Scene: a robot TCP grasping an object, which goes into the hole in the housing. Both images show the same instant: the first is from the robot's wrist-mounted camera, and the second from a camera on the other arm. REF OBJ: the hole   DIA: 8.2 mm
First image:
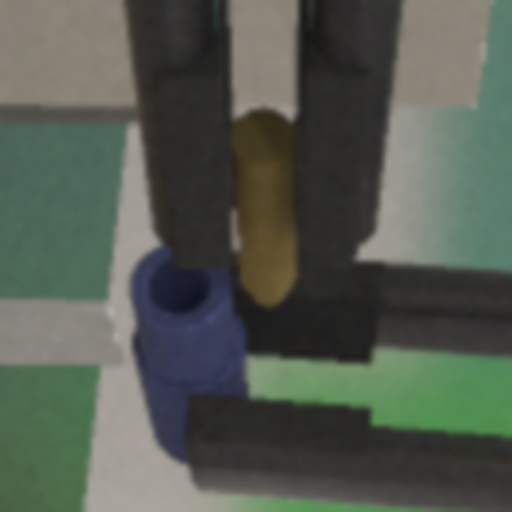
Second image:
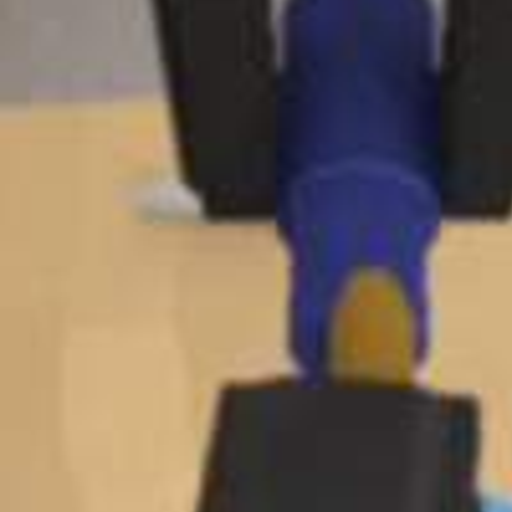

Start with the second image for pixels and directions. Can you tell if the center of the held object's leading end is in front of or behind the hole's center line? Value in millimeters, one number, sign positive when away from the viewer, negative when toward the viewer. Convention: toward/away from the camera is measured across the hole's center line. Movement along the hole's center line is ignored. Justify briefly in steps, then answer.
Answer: The second image: tip at (371, 283), hole at (358, 351)
The first image: tip at (268, 291), hole at (178, 284)
Let g be the gap along the axis, d the offset away from the second image's camera, and s the offset to the right in the second image
s ≈ 1.2 mm
In the second image it looks -5.6 mm out along the axis: 0.81 g + 0.58 d = -5.6
In the first image it looks 11.2 mm across the axis (right is positive): -0.97 d - 0.25 s = 11.2
Solving: g = 1.6 mm, d = -11.9 mm
Answer: -11.9
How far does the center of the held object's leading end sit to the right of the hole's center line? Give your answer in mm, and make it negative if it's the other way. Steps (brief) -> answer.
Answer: Tip at (371, 283), hole at (358, 351)
Gap along the axis ≈ 1.7 mm
Pushed straight in, it lands at (371, 266)
Its miss has a component of 13.5 px to the right
Scale that way ≈ 11.27 px/mm
Offset = 13.5 / 11.27 = 1.2 mm
Answer: 1.2
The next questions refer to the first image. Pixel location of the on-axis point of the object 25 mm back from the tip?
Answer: (263, 164)
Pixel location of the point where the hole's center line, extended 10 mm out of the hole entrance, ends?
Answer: (171, 238)
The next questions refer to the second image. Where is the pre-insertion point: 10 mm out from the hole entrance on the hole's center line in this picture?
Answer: (358, 444)
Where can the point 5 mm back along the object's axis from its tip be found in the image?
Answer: (372, 332)
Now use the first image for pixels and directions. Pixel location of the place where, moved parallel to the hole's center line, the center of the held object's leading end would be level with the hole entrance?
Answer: (268, 298)
